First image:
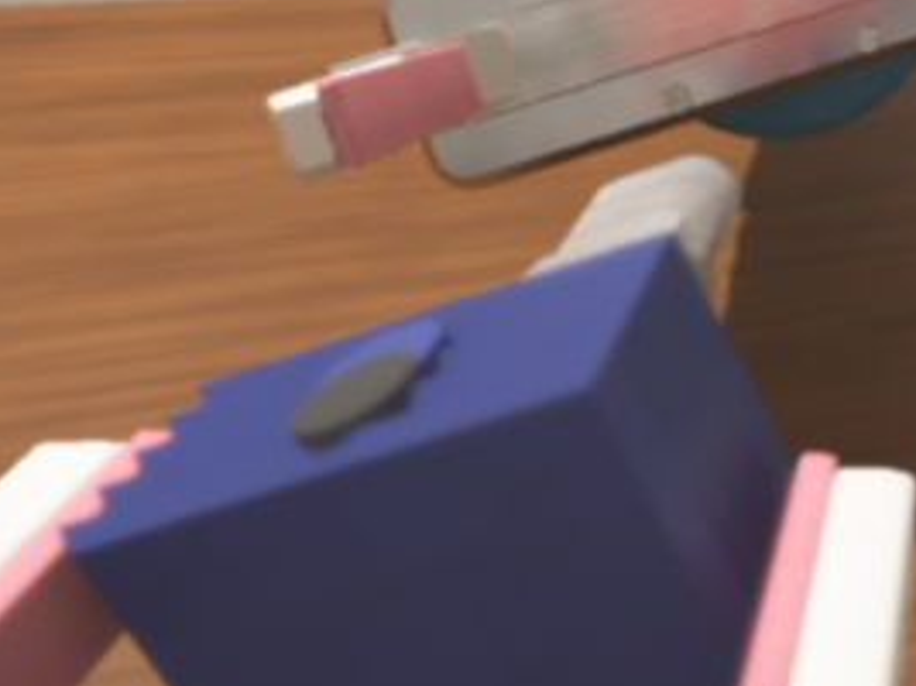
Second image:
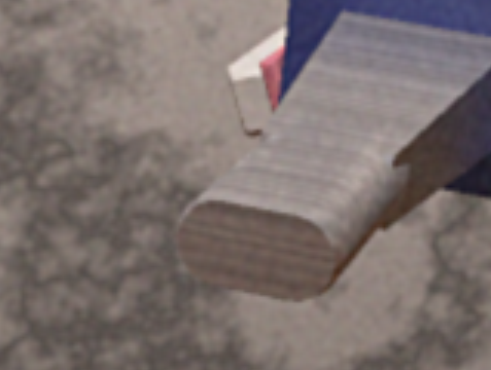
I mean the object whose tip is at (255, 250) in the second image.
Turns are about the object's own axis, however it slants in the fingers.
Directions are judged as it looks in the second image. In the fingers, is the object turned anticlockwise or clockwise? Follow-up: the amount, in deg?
Clockwise, 23 degrees
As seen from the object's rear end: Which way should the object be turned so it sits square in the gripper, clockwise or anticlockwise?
Clockwise
